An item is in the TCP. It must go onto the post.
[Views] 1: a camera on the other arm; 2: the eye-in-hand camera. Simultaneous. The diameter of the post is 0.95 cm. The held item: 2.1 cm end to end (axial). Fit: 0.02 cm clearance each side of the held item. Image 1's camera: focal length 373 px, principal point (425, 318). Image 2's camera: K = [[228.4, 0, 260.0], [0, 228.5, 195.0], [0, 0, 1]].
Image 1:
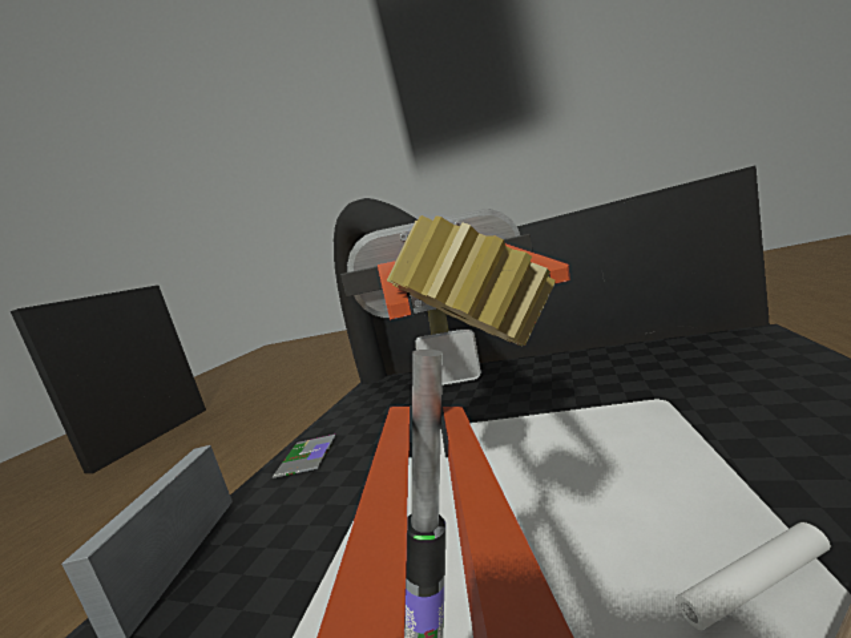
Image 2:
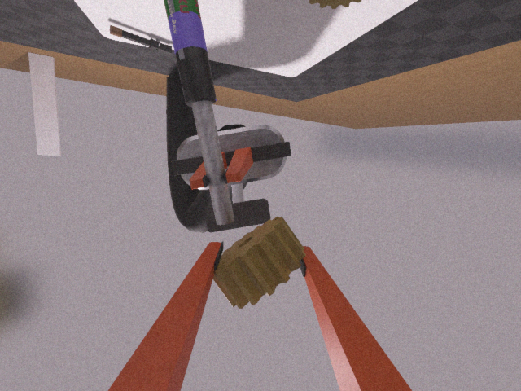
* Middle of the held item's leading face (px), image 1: (454, 313)
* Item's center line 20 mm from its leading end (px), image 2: (266, 272)
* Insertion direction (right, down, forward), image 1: [-0.01, 0.99, 0.15]
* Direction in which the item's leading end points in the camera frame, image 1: [-0.43, 0.90, -0.01]
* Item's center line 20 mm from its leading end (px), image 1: (481, 256)
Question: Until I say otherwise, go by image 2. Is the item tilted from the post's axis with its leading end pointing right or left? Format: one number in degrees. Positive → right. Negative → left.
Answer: -24
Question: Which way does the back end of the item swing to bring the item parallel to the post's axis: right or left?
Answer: Left
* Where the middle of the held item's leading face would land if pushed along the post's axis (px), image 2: (241, 219)
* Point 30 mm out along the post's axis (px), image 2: (236, 273)
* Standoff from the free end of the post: 13 mm
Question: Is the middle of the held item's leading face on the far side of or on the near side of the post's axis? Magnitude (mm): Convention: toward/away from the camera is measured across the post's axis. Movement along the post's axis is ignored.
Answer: Near side, 2 mm
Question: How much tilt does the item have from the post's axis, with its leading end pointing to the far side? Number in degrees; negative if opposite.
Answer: +11
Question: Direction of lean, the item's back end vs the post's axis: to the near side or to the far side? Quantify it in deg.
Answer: Near side, 11°
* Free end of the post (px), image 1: (427, 352)
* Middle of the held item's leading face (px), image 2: (245, 242)
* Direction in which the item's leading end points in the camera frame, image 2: [-0.57, -0.82, -0.04]
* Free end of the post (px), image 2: (225, 221)
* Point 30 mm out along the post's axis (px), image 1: (429, 257)
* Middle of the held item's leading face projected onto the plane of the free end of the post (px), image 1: (453, 351)
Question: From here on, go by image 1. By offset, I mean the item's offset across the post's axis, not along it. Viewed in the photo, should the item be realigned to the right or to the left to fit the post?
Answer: Left
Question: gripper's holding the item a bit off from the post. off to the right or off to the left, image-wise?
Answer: to the right
